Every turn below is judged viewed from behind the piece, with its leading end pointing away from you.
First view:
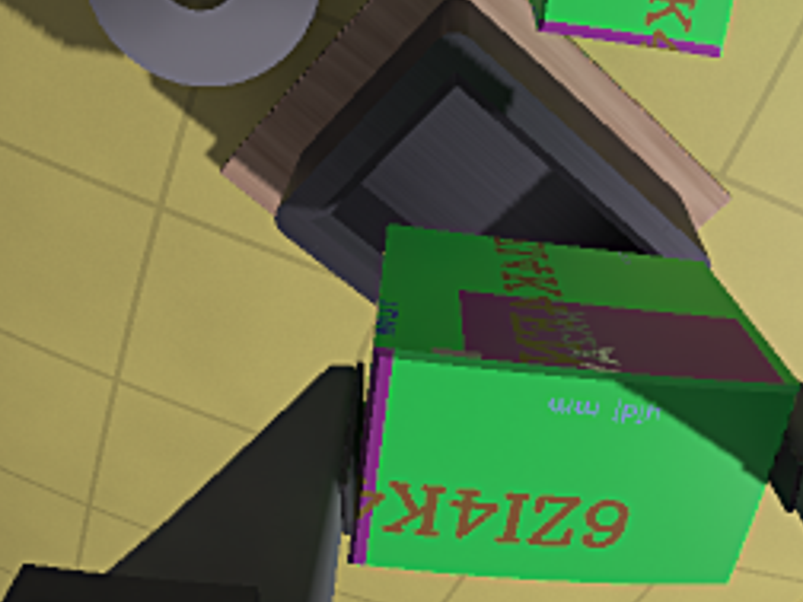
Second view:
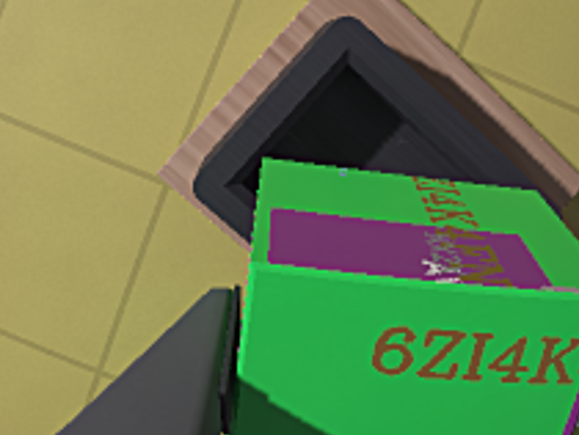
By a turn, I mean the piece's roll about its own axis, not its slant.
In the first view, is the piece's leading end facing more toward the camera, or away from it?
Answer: Away

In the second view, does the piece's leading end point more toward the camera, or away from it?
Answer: Away

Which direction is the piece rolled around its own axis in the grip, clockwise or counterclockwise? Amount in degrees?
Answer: 8° clockwise
